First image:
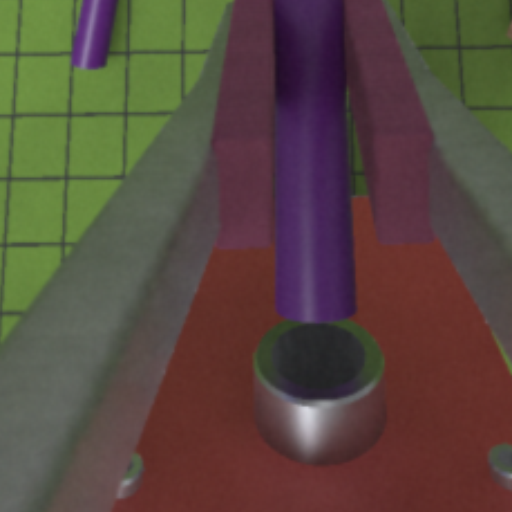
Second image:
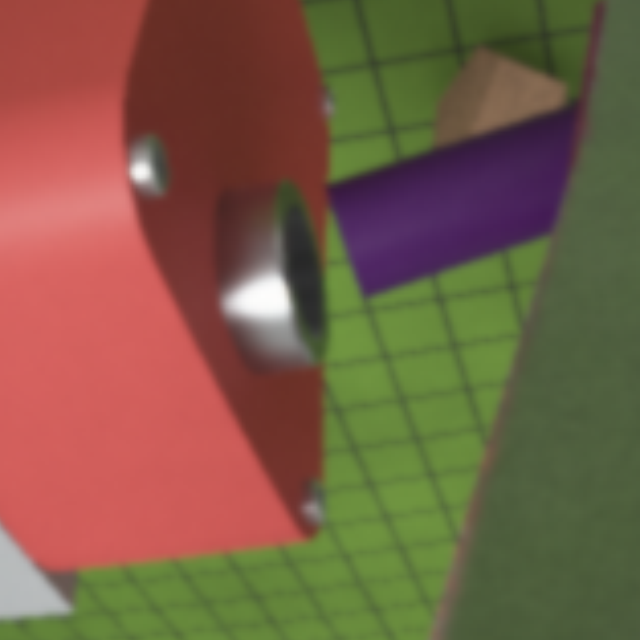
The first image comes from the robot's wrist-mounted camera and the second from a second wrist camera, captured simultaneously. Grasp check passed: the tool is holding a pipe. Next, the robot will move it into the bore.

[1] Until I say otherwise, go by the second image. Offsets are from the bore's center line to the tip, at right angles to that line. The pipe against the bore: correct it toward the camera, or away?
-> toward the camera

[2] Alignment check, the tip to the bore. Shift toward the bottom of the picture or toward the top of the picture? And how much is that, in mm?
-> down, 2.0 mm

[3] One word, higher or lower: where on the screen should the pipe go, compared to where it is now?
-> lower

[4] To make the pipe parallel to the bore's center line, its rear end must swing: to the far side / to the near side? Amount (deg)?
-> near side, 10°

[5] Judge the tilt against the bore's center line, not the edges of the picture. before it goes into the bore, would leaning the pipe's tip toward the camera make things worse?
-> yes

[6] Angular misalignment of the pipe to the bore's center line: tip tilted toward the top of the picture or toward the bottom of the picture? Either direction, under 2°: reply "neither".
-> down

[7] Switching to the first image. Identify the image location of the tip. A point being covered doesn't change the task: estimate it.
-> (316, 308)

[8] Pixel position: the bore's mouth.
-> (318, 353)

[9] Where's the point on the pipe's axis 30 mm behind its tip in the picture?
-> (309, 64)

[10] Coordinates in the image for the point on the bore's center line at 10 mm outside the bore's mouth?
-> (316, 266)

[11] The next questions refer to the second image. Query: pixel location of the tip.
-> (343, 242)

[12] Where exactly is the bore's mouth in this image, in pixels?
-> (306, 271)

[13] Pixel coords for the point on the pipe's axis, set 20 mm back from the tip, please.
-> (544, 174)

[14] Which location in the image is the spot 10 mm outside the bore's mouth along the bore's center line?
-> (411, 253)

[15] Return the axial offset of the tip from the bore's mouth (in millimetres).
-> 3.6 mm

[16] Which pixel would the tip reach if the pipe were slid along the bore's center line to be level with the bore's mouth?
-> (307, 248)

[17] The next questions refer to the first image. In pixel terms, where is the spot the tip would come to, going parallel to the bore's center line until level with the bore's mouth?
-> (317, 338)

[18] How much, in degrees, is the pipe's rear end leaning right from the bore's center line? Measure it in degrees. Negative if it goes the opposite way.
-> 0
